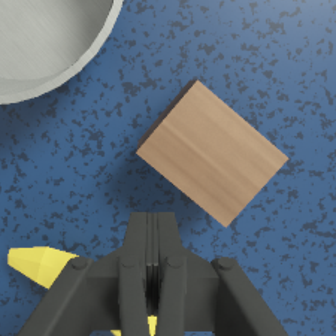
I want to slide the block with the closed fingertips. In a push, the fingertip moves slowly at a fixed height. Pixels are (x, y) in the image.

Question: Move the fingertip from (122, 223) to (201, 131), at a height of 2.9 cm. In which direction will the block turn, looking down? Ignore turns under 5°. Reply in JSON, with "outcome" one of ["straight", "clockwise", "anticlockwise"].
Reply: {"outcome": "clockwise"}
